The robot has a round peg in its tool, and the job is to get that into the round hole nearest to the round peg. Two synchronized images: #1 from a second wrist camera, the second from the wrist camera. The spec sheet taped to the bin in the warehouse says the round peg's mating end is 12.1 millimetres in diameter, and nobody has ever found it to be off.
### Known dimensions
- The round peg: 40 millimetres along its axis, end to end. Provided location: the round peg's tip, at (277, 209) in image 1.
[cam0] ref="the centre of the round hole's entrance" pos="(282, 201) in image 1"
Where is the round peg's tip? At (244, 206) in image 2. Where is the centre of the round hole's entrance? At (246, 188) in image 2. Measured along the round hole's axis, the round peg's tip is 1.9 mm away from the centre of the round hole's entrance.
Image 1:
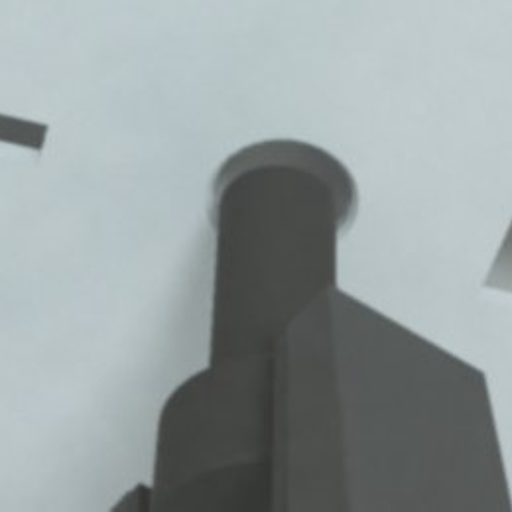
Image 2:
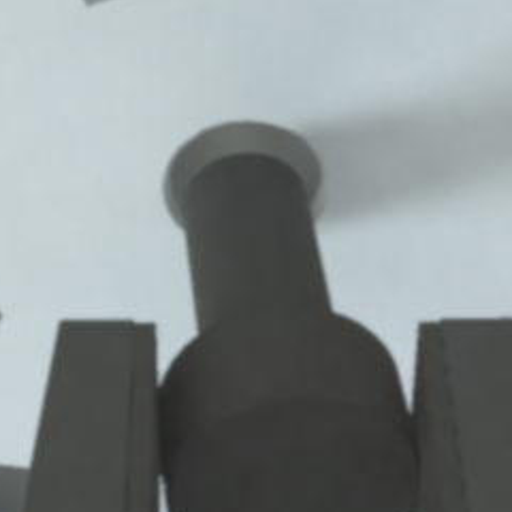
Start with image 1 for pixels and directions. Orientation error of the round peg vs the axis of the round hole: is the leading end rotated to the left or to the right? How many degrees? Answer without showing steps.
0°
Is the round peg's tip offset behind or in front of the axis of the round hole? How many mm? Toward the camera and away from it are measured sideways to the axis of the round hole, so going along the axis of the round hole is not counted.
In front, 0.5 mm
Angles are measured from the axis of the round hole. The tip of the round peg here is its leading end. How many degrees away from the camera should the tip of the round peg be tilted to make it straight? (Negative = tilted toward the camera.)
6°
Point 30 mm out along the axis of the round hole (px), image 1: (279, 409)
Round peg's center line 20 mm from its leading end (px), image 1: (273, 357)
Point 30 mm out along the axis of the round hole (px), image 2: (251, 404)
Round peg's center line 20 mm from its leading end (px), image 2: (267, 336)
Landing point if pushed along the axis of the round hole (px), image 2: (244, 194)
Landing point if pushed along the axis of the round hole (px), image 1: (277, 197)
